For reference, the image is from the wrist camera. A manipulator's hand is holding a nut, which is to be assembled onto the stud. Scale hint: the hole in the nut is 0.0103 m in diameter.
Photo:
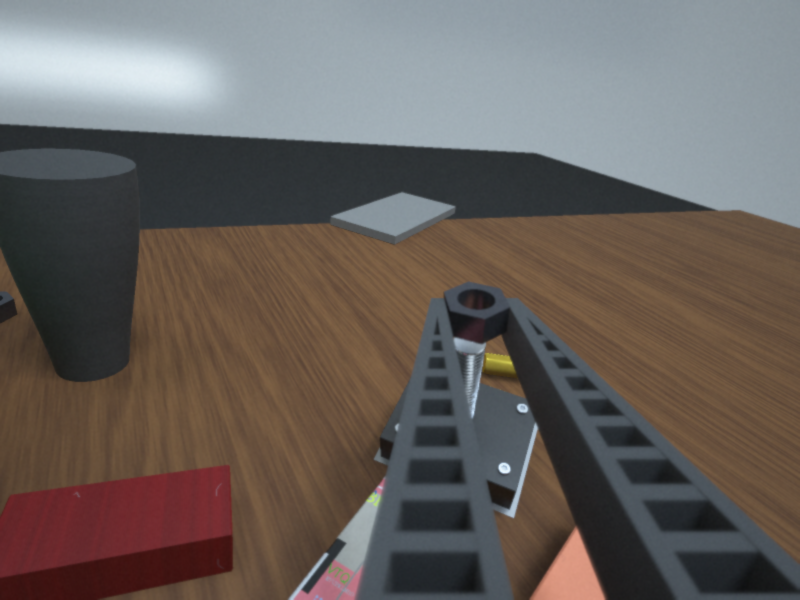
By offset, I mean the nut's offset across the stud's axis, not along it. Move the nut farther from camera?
Yes

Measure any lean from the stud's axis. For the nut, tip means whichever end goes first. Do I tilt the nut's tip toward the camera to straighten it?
No.

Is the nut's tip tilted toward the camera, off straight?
Yes.

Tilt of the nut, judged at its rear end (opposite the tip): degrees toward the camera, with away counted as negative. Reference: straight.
-11°
